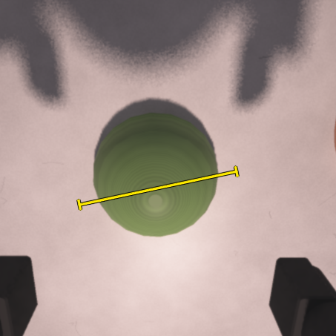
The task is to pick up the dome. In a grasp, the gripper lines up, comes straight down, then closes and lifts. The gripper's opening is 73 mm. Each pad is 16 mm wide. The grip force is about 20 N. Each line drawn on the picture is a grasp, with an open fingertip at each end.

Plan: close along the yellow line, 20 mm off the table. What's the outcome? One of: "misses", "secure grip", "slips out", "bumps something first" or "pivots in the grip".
slips out
